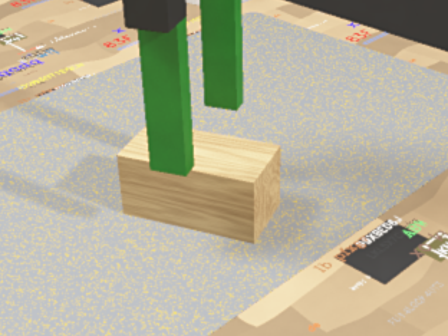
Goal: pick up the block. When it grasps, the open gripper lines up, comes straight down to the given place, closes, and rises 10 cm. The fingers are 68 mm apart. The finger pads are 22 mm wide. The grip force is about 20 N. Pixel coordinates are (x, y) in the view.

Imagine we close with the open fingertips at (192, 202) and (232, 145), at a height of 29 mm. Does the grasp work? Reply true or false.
true
